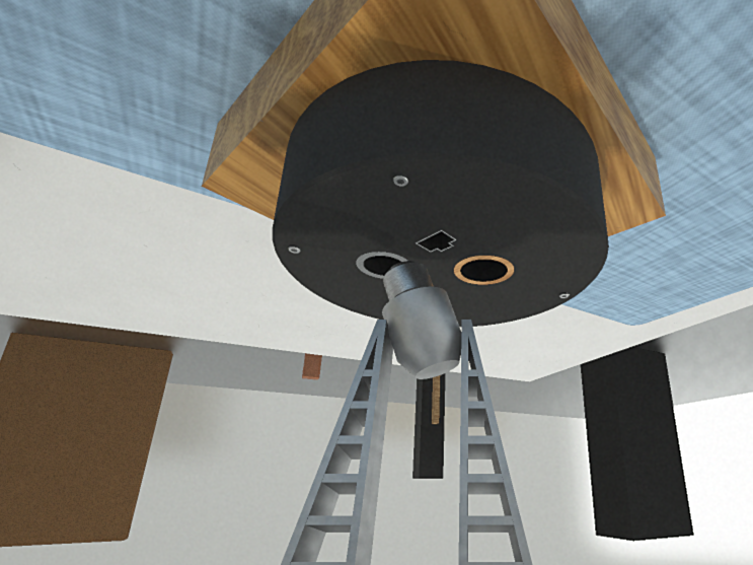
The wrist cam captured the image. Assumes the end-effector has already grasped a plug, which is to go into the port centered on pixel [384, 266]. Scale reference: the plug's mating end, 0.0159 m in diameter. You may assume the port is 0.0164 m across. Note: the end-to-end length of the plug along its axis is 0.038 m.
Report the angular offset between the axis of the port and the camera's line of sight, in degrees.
62 deg
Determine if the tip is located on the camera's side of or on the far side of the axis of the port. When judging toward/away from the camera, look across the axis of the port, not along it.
Camera's side
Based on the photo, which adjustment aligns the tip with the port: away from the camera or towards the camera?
Away
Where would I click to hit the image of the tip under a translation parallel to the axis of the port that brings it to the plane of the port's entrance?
[405, 243]
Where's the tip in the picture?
[403, 270]
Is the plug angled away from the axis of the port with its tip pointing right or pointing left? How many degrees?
Left, 19 deg
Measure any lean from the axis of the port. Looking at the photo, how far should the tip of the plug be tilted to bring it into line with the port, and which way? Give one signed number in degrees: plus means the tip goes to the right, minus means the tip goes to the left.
19°
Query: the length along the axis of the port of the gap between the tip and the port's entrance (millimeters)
10.6 mm
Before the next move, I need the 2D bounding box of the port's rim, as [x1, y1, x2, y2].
[363, 255, 405, 275]
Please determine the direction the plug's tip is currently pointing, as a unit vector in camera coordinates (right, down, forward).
[-0.34, -0.89, 0.31]
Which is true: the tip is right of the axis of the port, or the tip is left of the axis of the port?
Right
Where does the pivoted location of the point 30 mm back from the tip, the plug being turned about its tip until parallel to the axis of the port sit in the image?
[398, 352]
